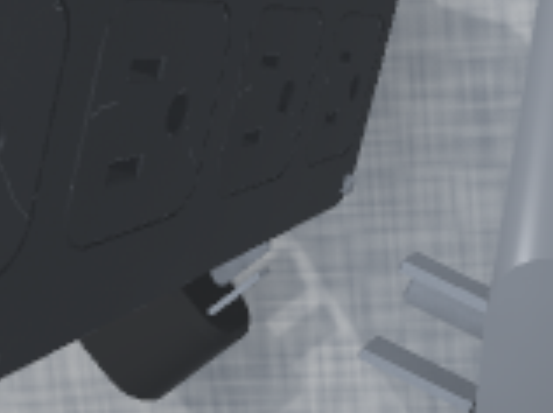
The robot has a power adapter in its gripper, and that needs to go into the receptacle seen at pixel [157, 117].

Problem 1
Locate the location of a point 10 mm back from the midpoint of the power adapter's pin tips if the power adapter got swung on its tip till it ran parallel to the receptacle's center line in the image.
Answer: (469, 315)

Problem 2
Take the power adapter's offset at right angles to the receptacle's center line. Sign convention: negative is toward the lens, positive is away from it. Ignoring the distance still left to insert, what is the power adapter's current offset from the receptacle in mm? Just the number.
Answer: 11.2

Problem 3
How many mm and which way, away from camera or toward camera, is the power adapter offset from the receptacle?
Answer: 11.2 mm away from the camera.

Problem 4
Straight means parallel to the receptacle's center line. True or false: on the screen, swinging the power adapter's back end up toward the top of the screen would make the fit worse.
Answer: False

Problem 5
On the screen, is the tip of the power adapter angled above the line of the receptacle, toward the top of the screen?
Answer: Yes

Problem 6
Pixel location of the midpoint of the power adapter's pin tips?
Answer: (397, 294)

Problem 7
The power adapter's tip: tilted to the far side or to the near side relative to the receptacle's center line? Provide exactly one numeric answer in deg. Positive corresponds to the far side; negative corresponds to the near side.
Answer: 0.3

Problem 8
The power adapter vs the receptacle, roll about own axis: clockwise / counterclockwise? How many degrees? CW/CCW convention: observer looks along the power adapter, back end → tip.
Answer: 0.9 deg clockwise

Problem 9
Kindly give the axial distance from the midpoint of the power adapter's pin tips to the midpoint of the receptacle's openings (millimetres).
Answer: 33.5

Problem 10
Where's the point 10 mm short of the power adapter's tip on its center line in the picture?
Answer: (464, 327)

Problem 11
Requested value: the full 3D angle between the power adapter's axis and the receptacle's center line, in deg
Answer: 9.6
